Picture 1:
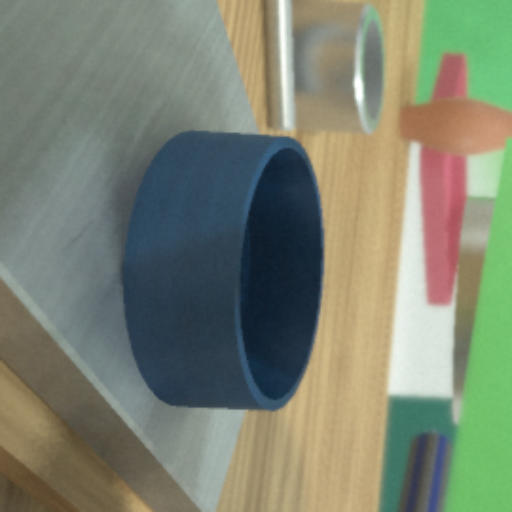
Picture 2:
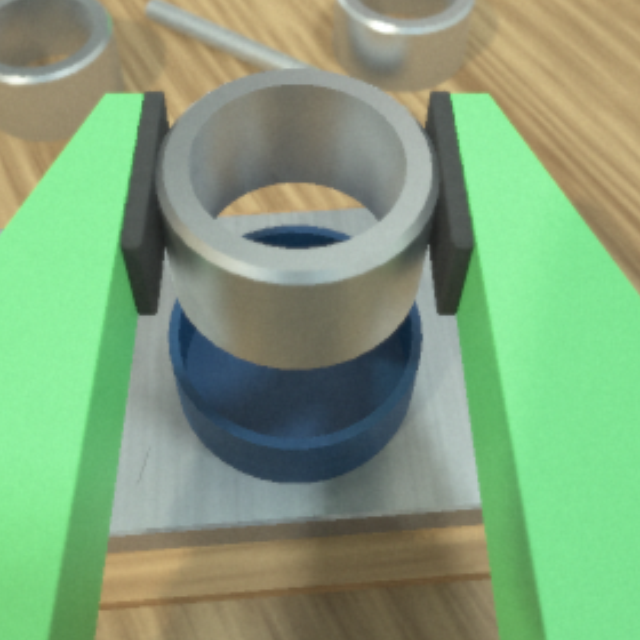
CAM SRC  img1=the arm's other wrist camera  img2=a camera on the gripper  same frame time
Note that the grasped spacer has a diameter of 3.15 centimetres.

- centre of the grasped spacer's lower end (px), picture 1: (463, 309)
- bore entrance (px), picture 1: (287, 274)
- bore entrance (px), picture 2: (295, 326)
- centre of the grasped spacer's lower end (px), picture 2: (296, 256)
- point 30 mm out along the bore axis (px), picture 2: (294, 203)
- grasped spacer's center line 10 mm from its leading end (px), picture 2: (297, 206)
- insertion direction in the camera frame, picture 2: [0.00, 0.66, 0.75]
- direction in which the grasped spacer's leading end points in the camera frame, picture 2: [-0.01, 0.66, 0.75]
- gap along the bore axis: 25.1 mm
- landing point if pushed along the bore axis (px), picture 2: (296, 354)
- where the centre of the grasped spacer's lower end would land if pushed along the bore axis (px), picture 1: (279, 299)
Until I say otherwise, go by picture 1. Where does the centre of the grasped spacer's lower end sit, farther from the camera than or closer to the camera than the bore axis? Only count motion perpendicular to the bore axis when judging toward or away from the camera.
closer
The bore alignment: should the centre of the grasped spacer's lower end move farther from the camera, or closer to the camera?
farther
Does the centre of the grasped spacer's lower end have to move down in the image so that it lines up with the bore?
no
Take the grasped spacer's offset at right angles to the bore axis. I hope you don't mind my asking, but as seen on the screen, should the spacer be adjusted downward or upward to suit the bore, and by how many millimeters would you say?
Upward, 3.6 mm
